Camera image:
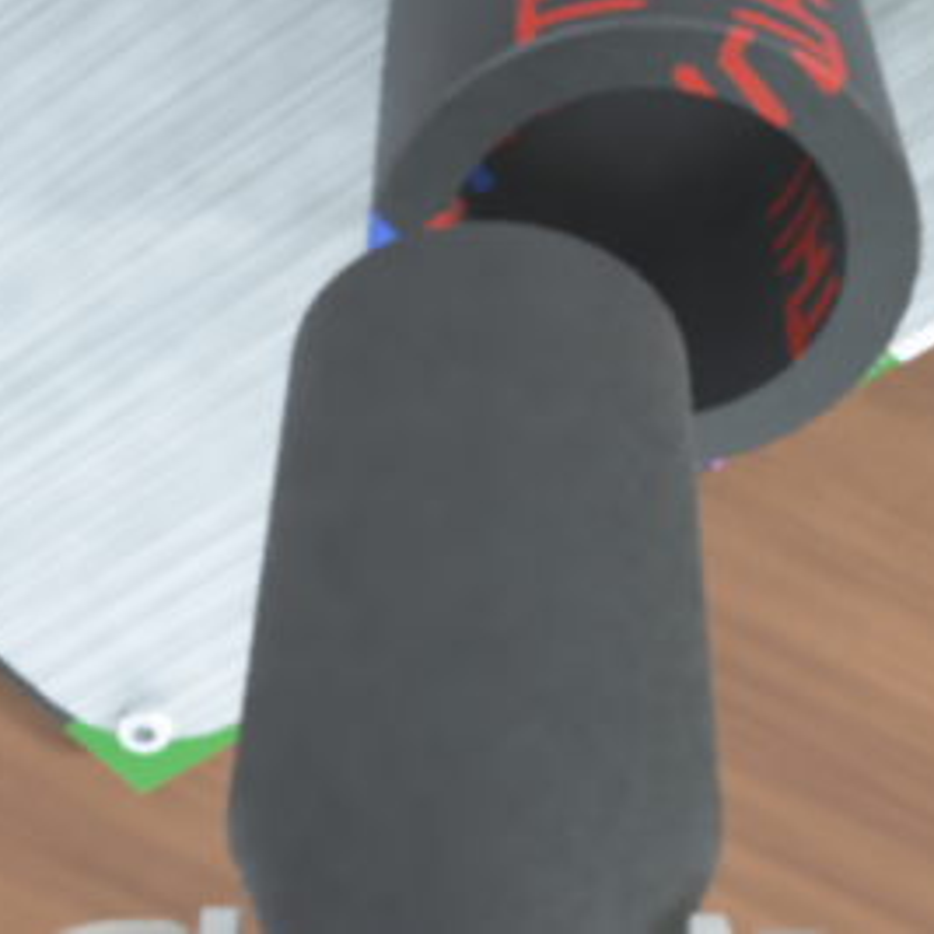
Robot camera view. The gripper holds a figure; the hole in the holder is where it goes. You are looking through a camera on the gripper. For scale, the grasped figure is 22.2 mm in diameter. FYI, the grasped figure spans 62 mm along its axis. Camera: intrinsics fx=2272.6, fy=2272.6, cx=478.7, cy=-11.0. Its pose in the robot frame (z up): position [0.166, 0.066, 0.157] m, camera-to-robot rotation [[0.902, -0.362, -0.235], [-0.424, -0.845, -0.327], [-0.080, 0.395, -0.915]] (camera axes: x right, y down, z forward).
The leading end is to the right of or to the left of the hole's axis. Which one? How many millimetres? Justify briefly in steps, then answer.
Leading end at (488, 372), hole at (644, 261)
Gap along the axis ≈ 10.8 mm
Pushed straight in, it lands at (489, 259)
Its miss has a component of 154.7 px to the left
Scale that way ≈ 16.67 px/mm
Offset = 154.7 / 16.67 = 9.3 mm
So: left, 9.3 mm

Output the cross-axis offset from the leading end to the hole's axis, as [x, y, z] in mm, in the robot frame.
[8.4, -4.0, -0.7]

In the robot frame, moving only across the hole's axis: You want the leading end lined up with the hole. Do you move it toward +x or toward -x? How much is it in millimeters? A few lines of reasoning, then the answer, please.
Move to the right ≈ 9.3 mm, along [0.92, -0.37, -0.07]
Move away from the viewer ≈ 0.6 mm, along [-0.38, -0.92, -0.10]
x: 9.3 × 0.92 + 0.6 × -0.38 = 8.3 mm
So: +x, 8.3 mm

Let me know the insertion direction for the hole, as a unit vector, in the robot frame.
[-0.03, 0.12, -0.99]

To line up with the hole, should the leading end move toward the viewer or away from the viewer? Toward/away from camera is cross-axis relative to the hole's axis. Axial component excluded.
away

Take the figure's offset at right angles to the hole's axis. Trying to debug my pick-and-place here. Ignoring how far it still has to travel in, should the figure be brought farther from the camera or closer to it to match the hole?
Farther

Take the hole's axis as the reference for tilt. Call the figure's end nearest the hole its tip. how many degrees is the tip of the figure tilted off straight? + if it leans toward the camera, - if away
+4°

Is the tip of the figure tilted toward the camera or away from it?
toward

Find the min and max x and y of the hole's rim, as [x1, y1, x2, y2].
[441, 87, 847, 420]

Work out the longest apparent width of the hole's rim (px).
406 px

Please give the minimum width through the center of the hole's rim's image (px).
331 px

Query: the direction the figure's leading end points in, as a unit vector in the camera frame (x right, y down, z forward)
[0.02, -0.54, 0.84]

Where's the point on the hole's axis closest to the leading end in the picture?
(655, 374)

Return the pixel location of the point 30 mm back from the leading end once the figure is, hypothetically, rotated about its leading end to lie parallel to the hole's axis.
(485, 798)

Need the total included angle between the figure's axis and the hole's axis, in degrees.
4 deg
